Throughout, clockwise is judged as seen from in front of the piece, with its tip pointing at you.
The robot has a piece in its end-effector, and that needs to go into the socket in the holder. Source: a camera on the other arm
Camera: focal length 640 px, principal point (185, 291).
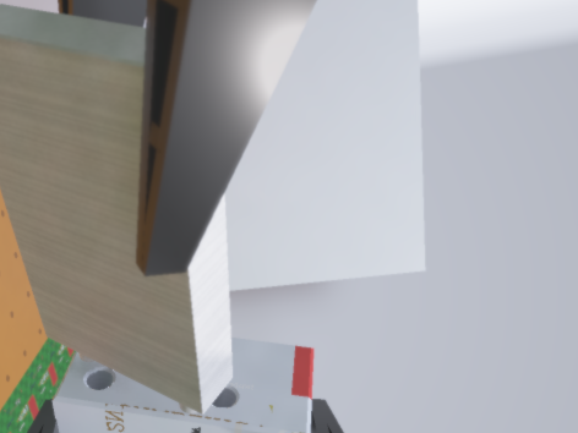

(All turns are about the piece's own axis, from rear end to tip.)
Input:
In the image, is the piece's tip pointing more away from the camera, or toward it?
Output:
Away
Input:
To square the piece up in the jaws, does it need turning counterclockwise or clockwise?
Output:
Counterclockwise
